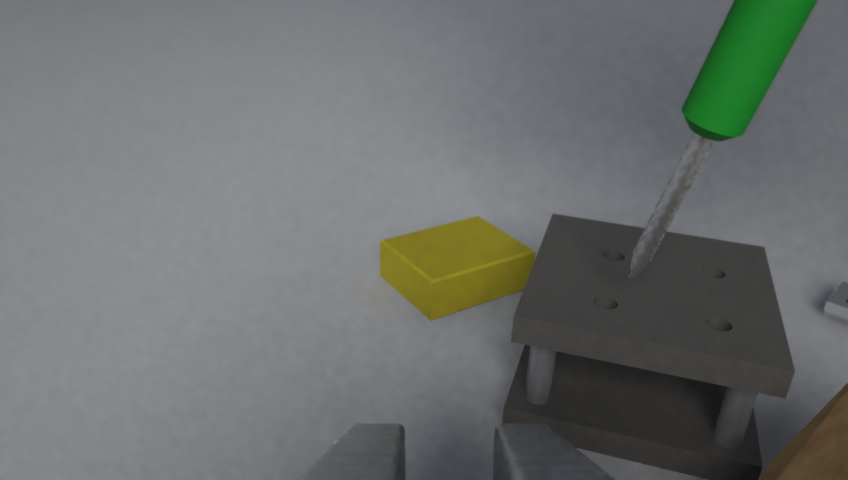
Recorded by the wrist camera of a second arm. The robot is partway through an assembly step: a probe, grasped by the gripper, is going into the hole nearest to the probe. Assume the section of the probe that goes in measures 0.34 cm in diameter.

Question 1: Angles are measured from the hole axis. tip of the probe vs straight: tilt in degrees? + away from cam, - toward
+5°

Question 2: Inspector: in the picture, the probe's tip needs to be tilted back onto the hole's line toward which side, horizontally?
Right

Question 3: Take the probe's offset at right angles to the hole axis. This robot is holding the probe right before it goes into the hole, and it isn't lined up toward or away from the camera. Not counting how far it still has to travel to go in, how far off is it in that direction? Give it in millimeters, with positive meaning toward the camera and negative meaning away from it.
+1.8 mm

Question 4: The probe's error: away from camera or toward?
Toward the camera.

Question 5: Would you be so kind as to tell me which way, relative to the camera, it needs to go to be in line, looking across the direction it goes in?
Away from the camera

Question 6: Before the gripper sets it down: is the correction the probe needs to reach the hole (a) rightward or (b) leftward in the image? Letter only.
b

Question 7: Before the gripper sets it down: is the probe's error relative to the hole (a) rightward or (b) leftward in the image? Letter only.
a
